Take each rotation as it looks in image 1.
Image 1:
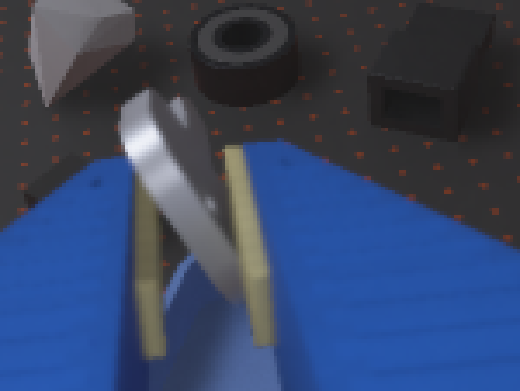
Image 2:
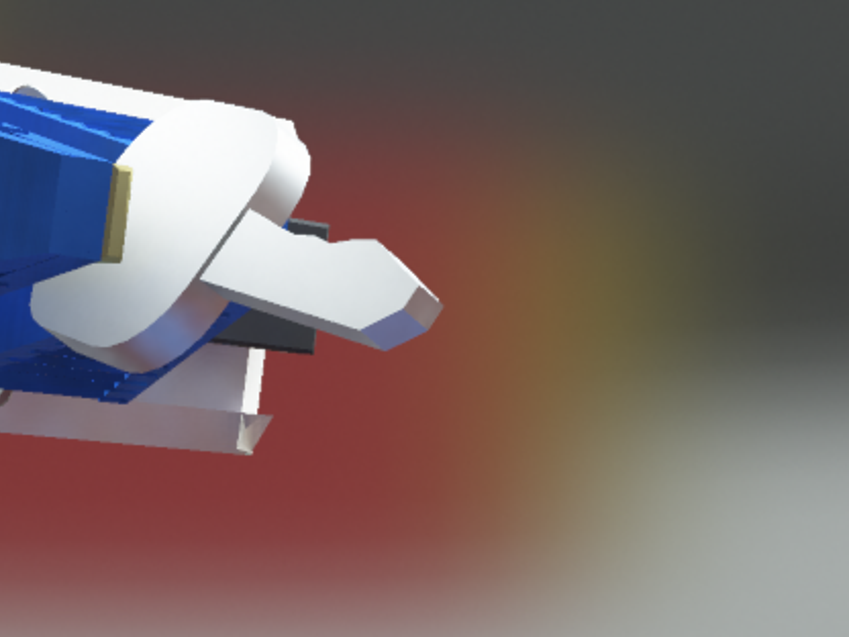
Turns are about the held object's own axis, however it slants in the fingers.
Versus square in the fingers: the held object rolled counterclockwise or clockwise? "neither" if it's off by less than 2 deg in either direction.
Counterclockwise

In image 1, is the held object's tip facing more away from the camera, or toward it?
Away
